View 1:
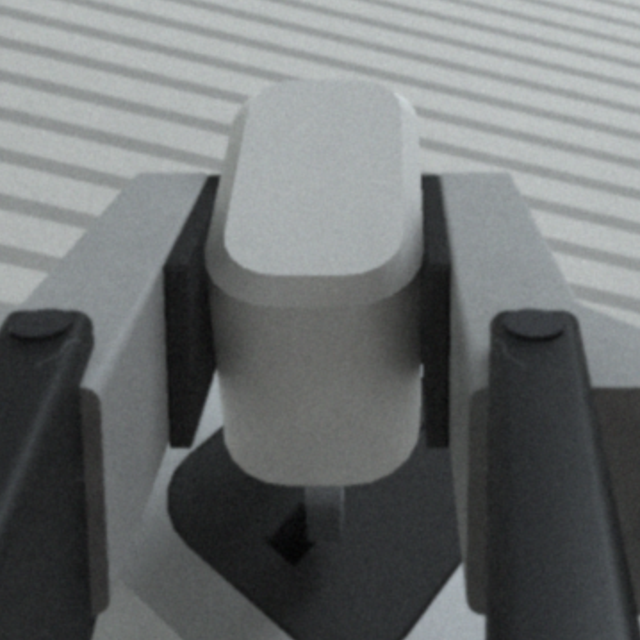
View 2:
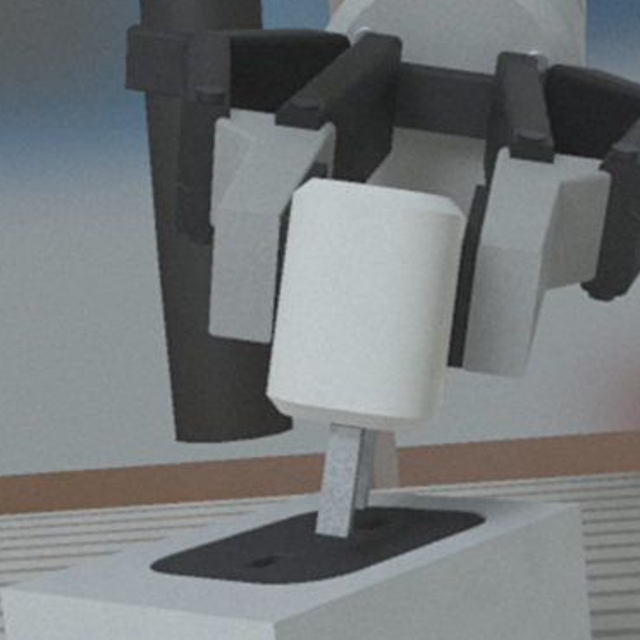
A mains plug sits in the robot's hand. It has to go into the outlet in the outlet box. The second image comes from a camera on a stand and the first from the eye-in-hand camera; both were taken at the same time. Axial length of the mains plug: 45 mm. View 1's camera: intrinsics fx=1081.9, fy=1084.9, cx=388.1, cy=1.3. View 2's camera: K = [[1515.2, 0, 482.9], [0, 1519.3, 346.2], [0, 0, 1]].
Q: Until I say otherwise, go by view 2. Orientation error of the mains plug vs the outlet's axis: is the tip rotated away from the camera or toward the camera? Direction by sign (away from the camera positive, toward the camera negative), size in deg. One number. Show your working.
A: If it were straight, the mains plug would be seen about 79° from end-on
It's seen about 80° from end-on
Its top leans 80 - 79 = 1° away from the camera, so its tip points toward the camera
So: -1

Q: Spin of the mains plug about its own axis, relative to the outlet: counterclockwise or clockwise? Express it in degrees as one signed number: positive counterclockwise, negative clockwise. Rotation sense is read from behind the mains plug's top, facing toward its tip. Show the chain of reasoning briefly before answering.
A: Across its tip, its midline runs from (328, 518) to (357, 522)
Matched to the outlet, that would run from (332, 516) to (354, 523)
So it's rolled about 35° counterclockwise
So: 35

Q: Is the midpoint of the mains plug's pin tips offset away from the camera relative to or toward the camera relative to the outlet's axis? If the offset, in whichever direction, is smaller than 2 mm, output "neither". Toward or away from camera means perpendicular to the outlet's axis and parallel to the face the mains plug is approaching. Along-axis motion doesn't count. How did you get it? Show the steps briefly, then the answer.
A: View 2: tip at (343, 520), outlet at (323, 540)
View 1: tip at (330, 442), outlet at (350, 478)
Let g be the gap along the axis, d the offset away from view 2's camera, and s the offset to the right in view 2
s ≈ 3.0 mm
In view 2 it looks 2.5 mm out along the axis: 0.98 g + 0.21 d = 2.5
In view 1 it looks 3.2 mm out along the axis: 0.65 g - 0.71 d - 0.28 s = 3.2
Solving: g = 3.2 mm, d = -2.8 mm
So: toward

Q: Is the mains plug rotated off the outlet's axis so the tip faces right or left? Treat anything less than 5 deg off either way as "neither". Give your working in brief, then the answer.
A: Tip at (343, 520)
30 mm back along its center line: (372, 303)
If it were straight, that would be at (321, 302)
The difference has a component of 50.8 px right
At about 7.38 px/mm, that's 50.8 / 7.38 = 6.9 mm
Its top leans asin(6.9 / 30) = 13° that way, so its tip points left
So: left
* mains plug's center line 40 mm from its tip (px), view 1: (321, 202)
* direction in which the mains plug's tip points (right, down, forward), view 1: [0.00, 0.87, 0.49]
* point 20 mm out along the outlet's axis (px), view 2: (308, 398)
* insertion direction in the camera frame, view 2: [0.09, 0.99, 0.09]
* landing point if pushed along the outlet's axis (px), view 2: (345, 542)
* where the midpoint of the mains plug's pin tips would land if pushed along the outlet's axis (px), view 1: (325, 459)
